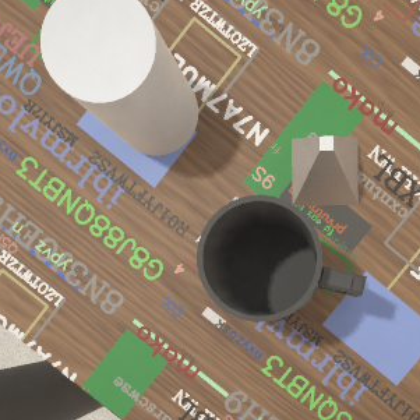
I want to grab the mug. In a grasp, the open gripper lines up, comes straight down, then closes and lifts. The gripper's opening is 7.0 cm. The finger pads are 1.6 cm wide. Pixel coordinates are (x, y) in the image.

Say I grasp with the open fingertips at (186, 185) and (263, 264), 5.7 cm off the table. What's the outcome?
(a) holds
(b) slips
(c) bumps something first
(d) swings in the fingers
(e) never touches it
a
